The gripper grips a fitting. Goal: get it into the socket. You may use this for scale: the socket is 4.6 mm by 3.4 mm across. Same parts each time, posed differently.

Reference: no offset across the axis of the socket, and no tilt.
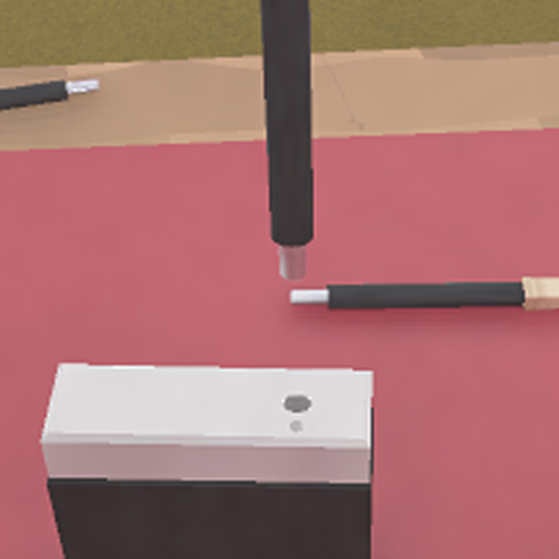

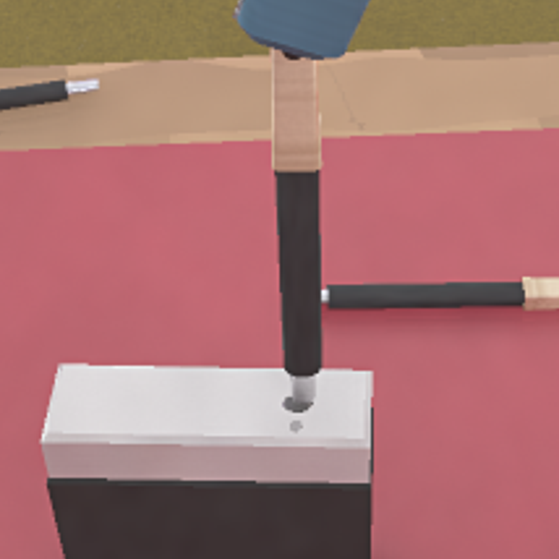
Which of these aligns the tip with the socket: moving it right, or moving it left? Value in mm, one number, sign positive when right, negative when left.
-1.0
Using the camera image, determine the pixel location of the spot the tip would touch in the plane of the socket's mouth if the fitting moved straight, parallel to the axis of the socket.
(303, 397)
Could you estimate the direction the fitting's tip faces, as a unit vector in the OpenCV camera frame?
[-0.03, 0.72, 0.69]
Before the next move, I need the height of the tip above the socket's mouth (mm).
0.2

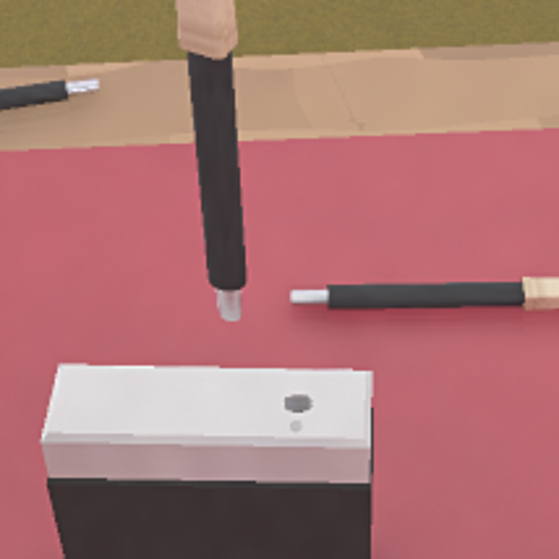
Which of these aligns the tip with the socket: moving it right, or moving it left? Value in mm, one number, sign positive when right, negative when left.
9.6
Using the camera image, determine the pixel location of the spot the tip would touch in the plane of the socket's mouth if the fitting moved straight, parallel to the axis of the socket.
(235, 383)
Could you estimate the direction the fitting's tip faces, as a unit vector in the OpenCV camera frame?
[-0.03, 0.73, 0.69]
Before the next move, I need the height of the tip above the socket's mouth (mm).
16.4

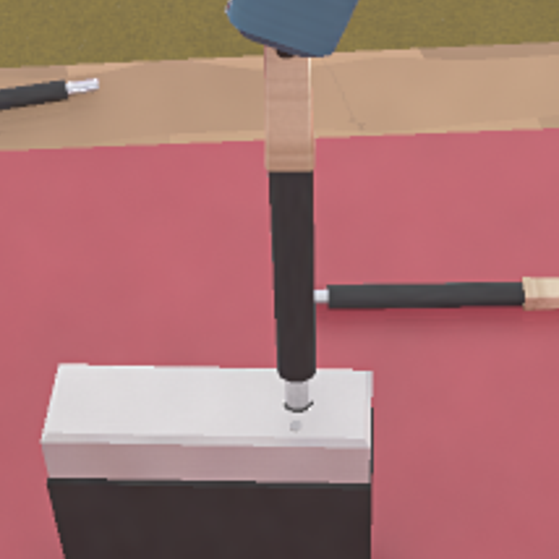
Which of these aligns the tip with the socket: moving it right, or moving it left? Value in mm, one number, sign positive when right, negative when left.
-0.1
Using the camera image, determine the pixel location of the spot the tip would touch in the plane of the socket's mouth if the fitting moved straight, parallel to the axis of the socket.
(297, 403)
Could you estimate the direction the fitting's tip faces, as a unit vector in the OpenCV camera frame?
[-0.03, 0.73, 0.68]
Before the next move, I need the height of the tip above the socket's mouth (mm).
0.2

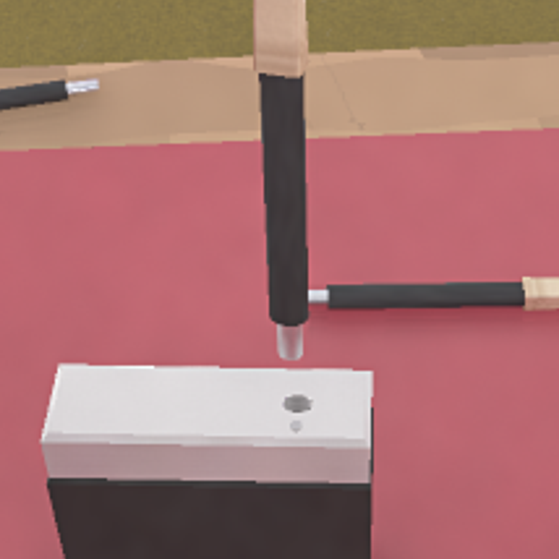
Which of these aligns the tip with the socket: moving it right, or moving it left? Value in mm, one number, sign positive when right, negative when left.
0.9
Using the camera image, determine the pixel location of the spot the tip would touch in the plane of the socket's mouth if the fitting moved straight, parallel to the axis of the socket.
(291, 400)
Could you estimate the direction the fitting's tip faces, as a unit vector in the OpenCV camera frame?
[-0.03, 0.81, 0.59]
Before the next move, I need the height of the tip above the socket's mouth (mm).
11.0

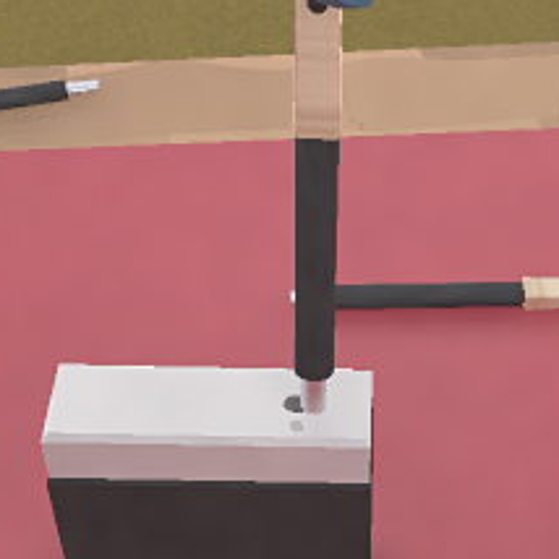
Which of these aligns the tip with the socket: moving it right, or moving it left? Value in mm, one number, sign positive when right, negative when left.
-2.5
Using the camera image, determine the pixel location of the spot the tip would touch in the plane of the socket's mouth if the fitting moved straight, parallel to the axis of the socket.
(313, 418)
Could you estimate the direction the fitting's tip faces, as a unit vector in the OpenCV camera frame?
[-0.05, 0.82, 0.57]
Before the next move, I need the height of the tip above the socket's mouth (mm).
2.4

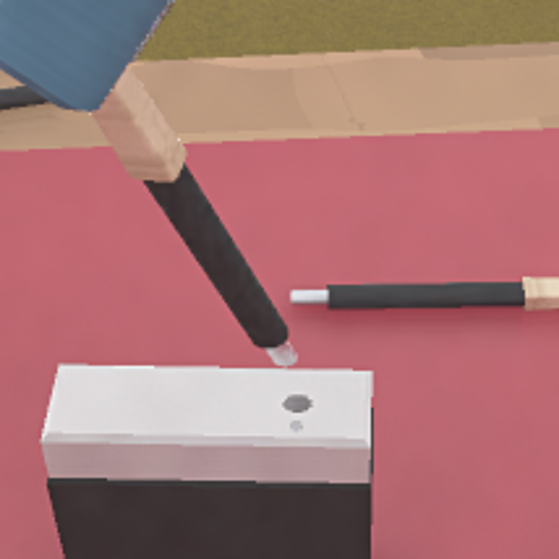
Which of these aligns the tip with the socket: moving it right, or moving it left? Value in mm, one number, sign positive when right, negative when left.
1.6
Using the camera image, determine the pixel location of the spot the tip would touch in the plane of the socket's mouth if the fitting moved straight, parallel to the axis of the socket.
(288, 417)
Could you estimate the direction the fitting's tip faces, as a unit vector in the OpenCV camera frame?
[0.23, 0.55, 0.80]
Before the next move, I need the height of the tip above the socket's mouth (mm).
14.0

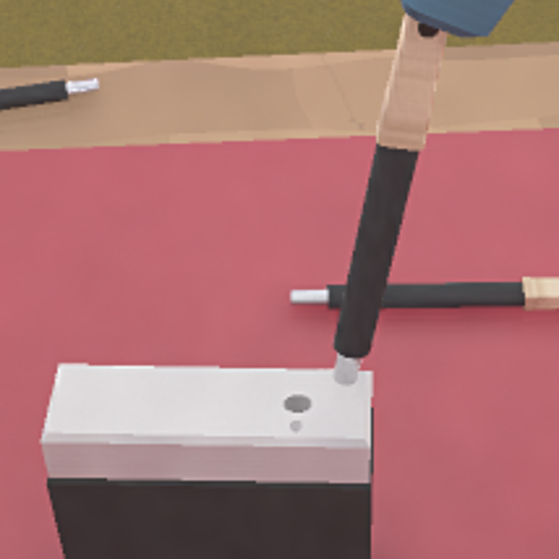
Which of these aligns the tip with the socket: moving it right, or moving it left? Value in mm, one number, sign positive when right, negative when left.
-7.5
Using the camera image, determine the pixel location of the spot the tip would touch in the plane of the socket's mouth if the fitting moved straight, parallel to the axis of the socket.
(344, 380)
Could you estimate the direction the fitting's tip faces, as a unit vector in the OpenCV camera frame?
[-0.18, 0.73, 0.66]
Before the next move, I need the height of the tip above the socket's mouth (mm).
0.4
